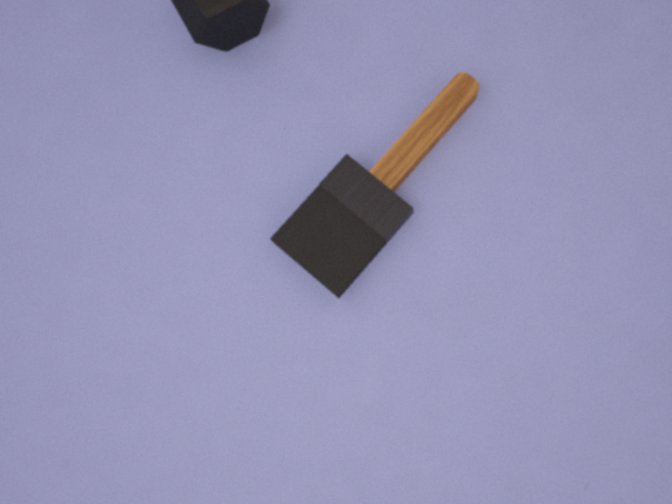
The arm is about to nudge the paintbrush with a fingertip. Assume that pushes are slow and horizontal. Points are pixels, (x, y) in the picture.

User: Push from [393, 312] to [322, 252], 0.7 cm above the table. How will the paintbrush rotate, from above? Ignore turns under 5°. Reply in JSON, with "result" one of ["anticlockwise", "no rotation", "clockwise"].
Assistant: {"result": "clockwise"}
